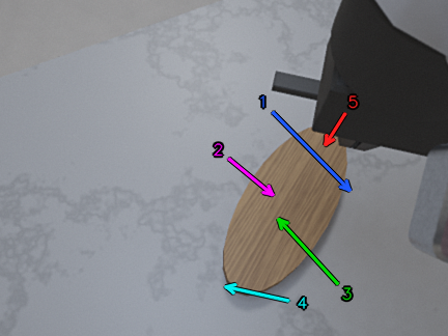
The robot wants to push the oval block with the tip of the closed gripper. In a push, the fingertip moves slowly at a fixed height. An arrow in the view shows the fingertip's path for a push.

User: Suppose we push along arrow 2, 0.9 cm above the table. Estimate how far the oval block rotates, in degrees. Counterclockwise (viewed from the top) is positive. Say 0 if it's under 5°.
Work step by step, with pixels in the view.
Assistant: The push goes from (229, 159) to (272, 194).
In the view, it goes mostly right.
The center of mass is at (286, 206).
The push's line passes through the center of mass.
Pushing right, through the center of mass, slides it with almost no turn.
Answer: 0
